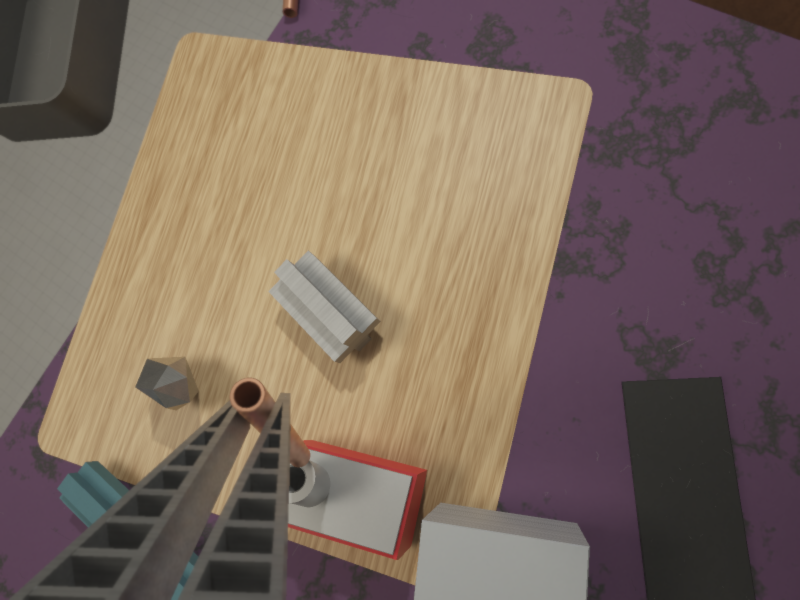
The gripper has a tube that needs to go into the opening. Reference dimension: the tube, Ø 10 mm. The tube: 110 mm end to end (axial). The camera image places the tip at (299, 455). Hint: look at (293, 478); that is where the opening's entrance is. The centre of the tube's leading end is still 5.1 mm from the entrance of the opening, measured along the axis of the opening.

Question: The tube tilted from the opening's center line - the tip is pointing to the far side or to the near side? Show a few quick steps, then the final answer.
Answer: Tip at (299, 455)
50 mm back along its center line: (281, 434)
If it were straight, that would be at (258, 435)
The difference has a component of 20.3 px to the near side
At about 2.46 px/mm, that's 20.3 / 2.46 = 8.3 mm
Its rear end leans asin(8.3 / 50) = 10° that way, so its tip points to the far side
Final answer: far side
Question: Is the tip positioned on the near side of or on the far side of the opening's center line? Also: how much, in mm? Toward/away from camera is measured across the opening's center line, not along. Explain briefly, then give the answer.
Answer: Tip at (299, 455), opening at (293, 478)
Gap along the axis ≈ 5.1 mm
Pushed straight in, it lands at (302, 457)
Its miss has a component of 0.2 px to the near side
Scale that way ≈ 2.05 px/mm
Offset = 0.2 / 2.05 = 0.1 mm
Final answer: near side, 0.1 mm
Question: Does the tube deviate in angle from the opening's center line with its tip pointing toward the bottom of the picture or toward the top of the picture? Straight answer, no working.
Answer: down
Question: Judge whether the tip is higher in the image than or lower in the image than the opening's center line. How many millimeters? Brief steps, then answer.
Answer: Tip at (299, 455), opening at (293, 478)
Gap along the axis ≈ 5.1 mm
Pushed straight in, it lands at (302, 457)
Its miss has a component of 23.0 px toward the top of the picture
Scale that way ≈ 2.3 px/mm
Offset = 23.0 / 2.3 = 10.0 mm
Final answer: higher, 10.0 mm
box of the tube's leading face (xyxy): [288, 444, 310, 467]
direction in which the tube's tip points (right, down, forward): [-0.03, 0.40, 0.91]
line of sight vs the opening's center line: 20°
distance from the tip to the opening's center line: 10.0 mm
